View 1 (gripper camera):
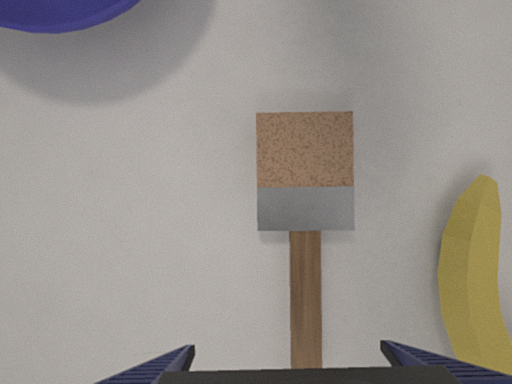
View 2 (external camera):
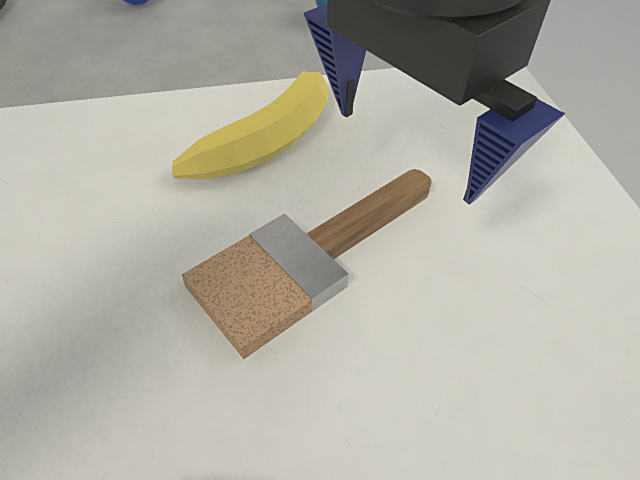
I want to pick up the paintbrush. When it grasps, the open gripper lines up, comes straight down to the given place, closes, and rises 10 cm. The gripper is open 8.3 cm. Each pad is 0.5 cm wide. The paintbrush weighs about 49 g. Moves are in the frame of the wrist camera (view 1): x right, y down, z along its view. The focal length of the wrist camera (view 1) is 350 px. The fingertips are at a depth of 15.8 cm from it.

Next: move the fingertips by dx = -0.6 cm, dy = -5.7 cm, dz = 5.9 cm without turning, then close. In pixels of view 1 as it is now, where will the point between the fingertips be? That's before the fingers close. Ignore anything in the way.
(269, 212)

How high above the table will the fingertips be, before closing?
0.6 cm

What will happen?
A finger hits the paintbrush on the way in.
